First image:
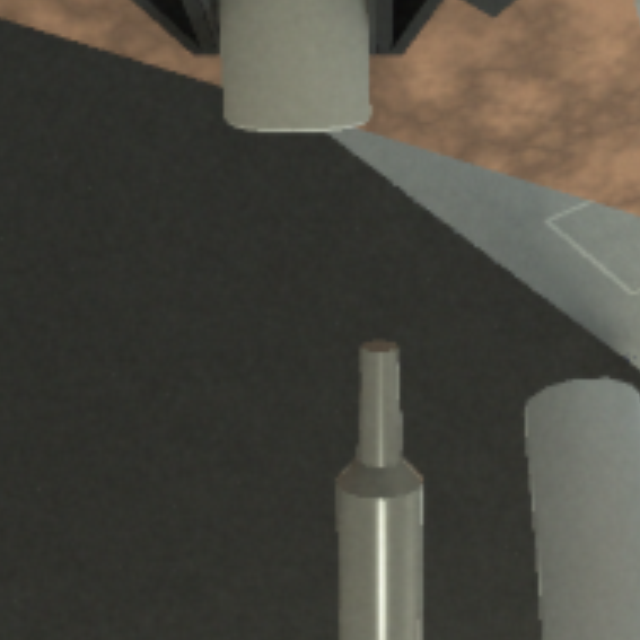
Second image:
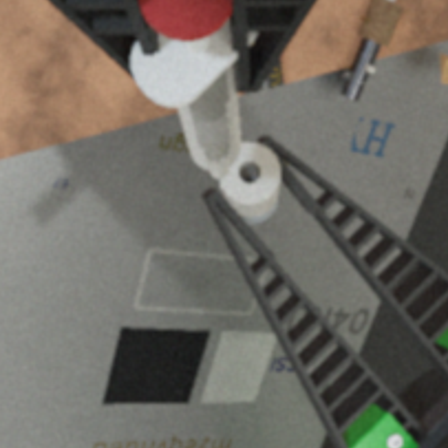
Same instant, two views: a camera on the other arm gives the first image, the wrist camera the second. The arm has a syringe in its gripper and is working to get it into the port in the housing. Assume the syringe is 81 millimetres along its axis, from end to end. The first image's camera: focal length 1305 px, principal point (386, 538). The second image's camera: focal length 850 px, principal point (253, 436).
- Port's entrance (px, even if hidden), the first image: (297, 120)
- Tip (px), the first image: (379, 346)
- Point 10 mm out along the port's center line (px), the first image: (300, 214)
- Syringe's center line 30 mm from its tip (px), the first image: (380, 573)
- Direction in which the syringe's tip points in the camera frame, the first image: [0.00, -0.89, -0.45]
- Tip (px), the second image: (219, 169)
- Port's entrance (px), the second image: (249, 172)
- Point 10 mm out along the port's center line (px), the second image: (248, 160)
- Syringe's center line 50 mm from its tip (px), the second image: (203, 82)
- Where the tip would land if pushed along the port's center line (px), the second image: (225, 197)
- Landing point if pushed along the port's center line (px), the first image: (379, 121)
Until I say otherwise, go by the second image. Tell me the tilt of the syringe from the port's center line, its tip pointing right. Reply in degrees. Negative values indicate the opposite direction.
0
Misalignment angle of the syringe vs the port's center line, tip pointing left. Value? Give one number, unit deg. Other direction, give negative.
0
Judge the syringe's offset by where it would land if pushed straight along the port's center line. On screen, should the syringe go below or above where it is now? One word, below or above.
above
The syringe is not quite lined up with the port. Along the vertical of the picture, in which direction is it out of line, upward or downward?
Downward
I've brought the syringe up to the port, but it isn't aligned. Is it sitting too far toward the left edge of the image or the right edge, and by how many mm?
The left edge, 6.1 mm
